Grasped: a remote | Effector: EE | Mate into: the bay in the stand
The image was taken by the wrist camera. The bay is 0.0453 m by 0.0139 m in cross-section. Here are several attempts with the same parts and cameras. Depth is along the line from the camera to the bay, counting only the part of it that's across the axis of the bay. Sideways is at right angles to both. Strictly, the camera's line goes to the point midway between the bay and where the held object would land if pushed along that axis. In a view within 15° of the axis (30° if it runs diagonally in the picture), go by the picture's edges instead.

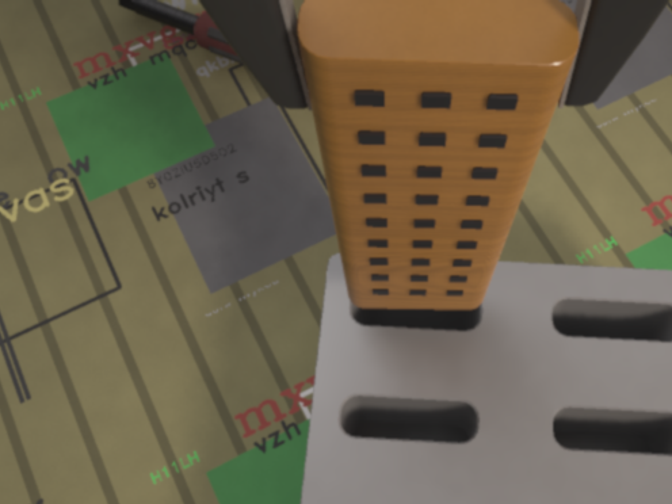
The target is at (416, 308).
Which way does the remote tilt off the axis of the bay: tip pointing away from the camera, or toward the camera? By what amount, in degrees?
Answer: away, 3 deg

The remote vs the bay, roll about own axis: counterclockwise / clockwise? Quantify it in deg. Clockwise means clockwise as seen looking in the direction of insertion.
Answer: counterclockwise, 3 deg

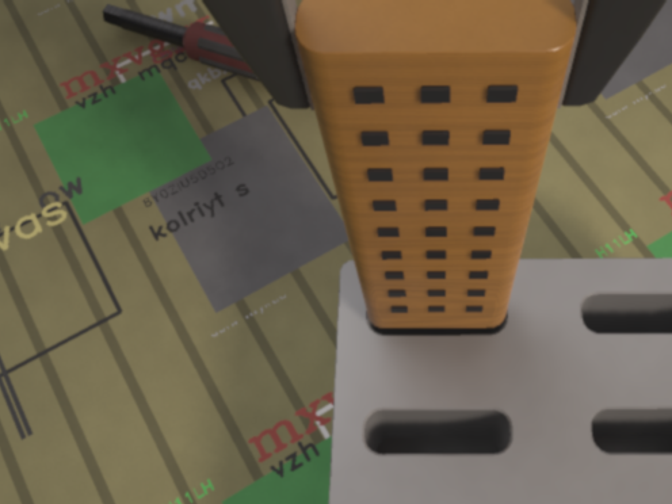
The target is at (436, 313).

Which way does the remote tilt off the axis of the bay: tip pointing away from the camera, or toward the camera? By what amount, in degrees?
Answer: 0 deg

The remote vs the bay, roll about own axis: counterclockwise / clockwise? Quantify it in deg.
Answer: 0 deg

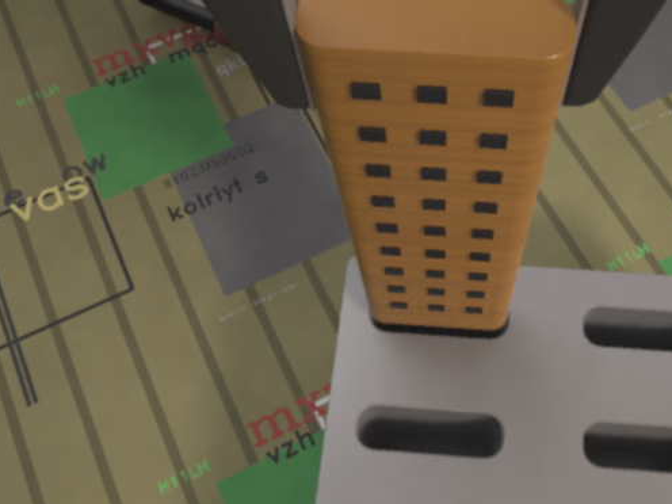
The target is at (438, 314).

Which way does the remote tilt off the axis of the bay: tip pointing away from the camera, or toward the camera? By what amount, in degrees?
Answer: 0 deg

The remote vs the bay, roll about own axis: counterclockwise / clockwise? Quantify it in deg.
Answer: 0 deg

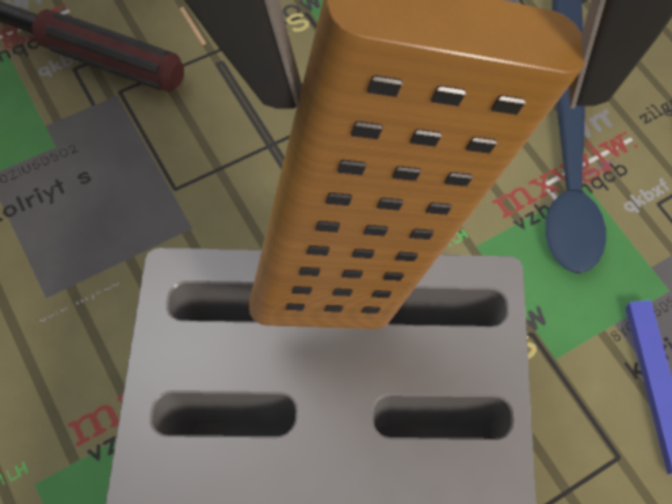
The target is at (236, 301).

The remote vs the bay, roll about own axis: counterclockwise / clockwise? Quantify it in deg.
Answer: counterclockwise, 5 deg

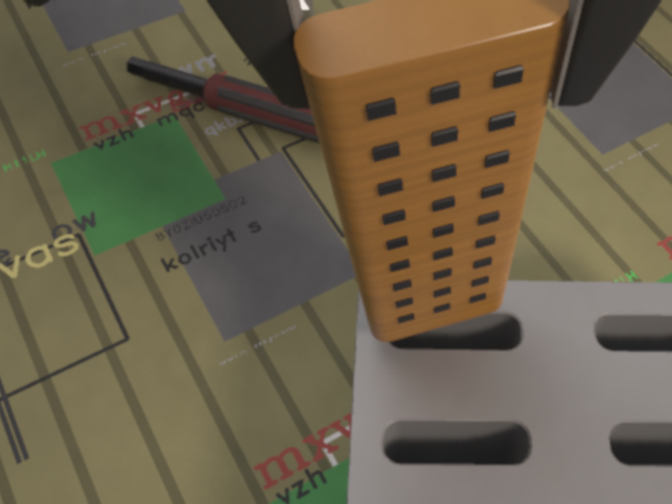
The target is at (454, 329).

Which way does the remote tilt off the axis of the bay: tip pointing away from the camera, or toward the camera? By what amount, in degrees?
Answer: away, 8 deg

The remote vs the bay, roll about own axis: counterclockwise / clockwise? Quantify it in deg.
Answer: counterclockwise, 17 deg

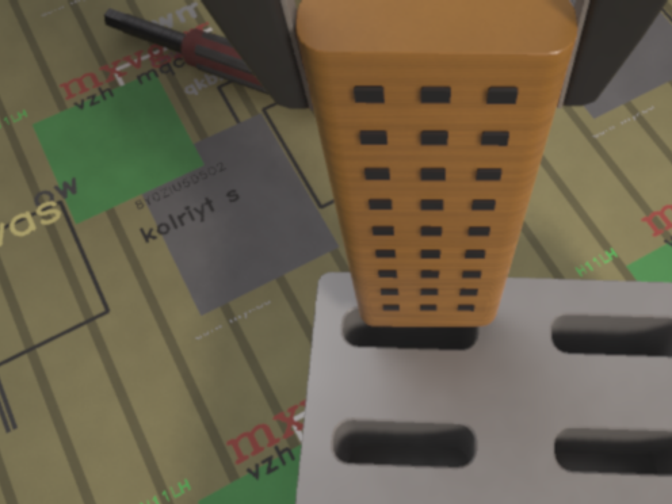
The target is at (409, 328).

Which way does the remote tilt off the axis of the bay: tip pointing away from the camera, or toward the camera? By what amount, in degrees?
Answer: 0 deg

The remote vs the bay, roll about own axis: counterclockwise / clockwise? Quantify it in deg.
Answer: counterclockwise, 2 deg

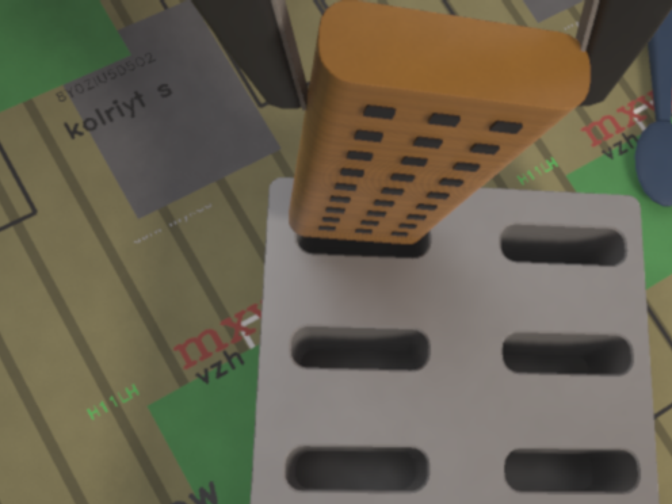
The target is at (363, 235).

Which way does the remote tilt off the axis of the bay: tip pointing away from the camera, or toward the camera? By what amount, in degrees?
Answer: away, 8 deg

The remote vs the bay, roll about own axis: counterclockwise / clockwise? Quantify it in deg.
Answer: 0 deg

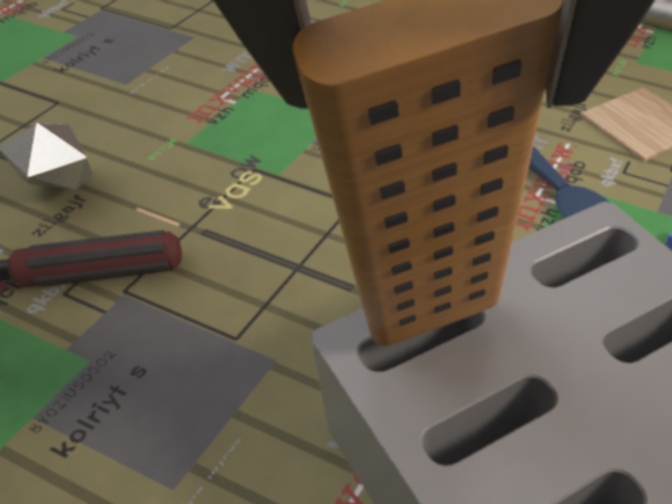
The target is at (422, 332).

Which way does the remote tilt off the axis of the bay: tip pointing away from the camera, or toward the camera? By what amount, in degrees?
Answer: away, 20 deg

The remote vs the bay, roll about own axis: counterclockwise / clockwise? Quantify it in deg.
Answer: clockwise, 11 deg
